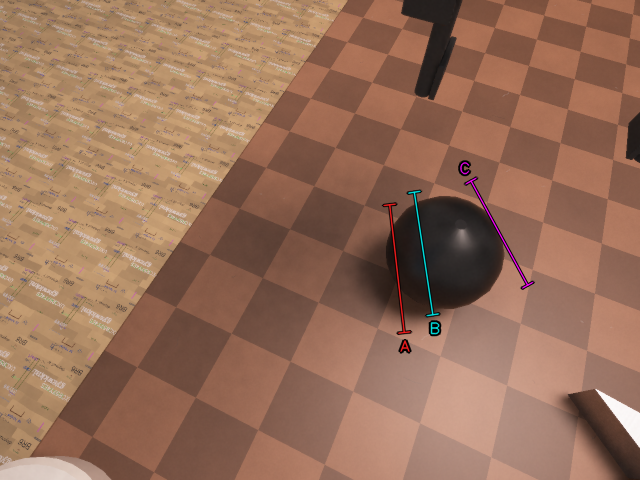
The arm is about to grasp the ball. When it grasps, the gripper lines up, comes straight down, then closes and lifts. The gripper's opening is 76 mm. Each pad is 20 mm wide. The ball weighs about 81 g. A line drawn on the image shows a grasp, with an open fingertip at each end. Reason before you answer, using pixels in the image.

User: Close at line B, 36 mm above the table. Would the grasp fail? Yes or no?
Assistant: Open fingertips: (414, 192) and (432, 314)
Way in: clear.
The fingers overlap it by 27 mm from their tips.
Width at the pads: 61 mm
Once gripped, the pads press on it about 15° from head-on.
Weight: about 81 g
Center of mass: (442, 252), 12 mm horizontally from the middle of where it's gripped
The pads can hold that.
Answer: No
